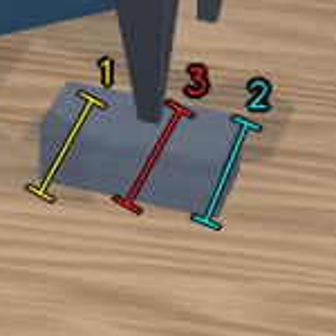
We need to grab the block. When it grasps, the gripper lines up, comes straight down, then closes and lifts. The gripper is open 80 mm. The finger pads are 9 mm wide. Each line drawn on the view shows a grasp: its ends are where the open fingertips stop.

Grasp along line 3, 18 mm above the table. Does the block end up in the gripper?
Yes.
